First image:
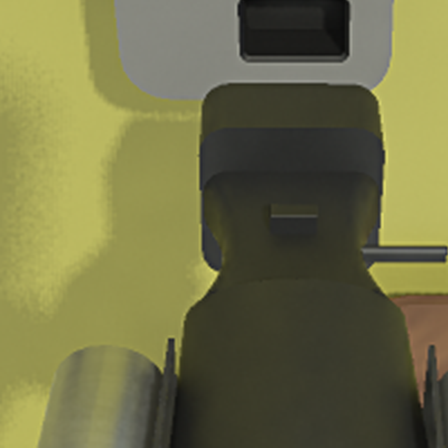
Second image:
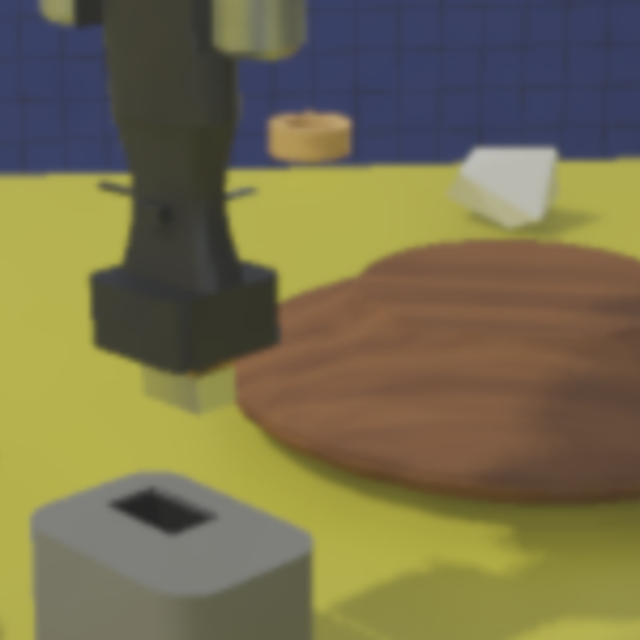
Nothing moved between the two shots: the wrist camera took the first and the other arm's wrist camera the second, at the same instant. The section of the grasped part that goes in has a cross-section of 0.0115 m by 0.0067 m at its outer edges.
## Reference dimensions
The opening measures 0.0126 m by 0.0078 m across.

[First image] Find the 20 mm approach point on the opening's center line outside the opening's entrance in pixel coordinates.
(290, 113)

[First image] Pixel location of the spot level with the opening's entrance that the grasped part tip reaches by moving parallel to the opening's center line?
(291, 63)

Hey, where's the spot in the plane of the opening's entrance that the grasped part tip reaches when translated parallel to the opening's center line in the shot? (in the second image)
(190, 501)

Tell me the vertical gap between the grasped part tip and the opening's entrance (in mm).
14.6 mm

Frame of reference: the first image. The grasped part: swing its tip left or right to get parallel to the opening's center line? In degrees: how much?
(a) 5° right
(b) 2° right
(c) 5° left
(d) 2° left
b

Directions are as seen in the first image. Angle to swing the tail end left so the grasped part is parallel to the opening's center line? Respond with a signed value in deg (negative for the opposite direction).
2

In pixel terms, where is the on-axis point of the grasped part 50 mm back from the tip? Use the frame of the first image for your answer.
(297, 399)

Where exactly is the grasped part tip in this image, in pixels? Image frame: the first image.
(288, 124)

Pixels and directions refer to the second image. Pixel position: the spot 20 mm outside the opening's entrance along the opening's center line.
(160, 368)

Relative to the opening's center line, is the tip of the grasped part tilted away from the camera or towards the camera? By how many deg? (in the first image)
Away, 1°

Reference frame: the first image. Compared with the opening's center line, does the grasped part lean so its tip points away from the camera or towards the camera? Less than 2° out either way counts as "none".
none

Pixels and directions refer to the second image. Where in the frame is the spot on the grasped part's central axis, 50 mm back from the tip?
(169, 24)

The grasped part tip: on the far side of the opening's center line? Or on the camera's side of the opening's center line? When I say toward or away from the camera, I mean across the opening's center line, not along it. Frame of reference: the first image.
Far side

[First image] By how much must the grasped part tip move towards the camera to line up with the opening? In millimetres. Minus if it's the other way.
4.6

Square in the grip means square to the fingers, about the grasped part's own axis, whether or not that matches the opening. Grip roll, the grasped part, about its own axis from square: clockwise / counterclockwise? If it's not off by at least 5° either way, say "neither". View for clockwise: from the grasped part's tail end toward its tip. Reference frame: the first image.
neither

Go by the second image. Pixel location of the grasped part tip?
(189, 399)

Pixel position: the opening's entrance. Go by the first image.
(294, 29)

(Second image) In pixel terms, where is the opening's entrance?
(162, 510)
